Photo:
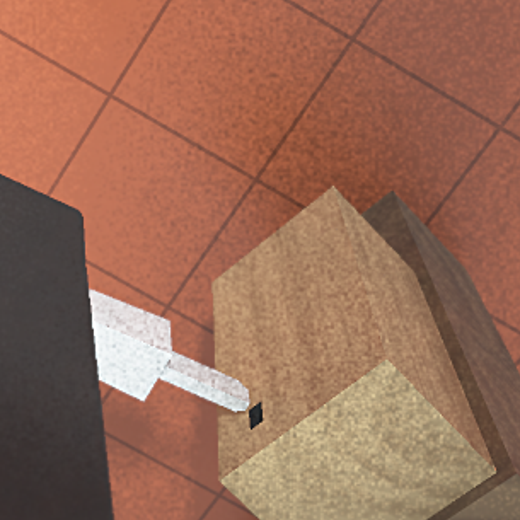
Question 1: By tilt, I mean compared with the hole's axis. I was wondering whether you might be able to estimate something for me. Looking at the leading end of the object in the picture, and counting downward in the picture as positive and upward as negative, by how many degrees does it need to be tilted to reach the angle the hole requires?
+20°
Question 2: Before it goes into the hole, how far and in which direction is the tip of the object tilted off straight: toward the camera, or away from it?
3° toward the camera
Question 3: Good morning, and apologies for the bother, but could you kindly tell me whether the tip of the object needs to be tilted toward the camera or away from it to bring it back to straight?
Away
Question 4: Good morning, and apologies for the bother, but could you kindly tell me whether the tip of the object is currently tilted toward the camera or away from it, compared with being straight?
Toward
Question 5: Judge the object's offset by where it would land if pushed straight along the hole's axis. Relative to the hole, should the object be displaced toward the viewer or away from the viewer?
Toward the viewer
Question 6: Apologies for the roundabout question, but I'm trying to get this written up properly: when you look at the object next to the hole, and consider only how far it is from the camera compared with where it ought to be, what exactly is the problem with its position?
It's too far from the camera
